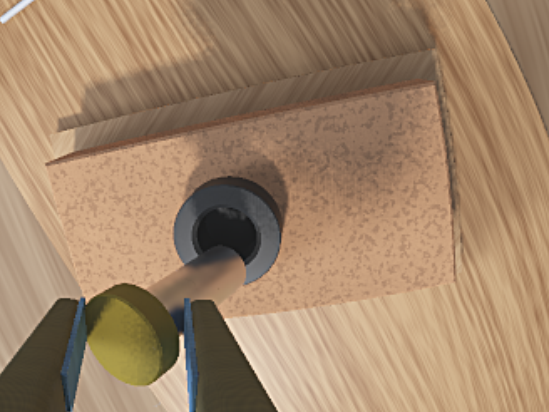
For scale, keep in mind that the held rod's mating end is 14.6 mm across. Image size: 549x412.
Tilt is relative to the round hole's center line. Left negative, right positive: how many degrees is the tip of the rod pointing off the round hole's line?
19°
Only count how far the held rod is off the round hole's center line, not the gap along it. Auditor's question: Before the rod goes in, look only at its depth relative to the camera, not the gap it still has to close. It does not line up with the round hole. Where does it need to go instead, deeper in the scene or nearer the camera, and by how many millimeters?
Nearer the camera, 6.5 mm
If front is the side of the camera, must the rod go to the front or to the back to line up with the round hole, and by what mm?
To the front, 6.5 mm.
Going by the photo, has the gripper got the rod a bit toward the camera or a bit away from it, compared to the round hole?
A bit away from the camera, 6.5 mm.
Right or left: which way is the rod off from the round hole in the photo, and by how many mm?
Right, 3.6 mm
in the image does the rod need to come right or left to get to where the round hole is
left
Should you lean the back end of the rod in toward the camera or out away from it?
toward
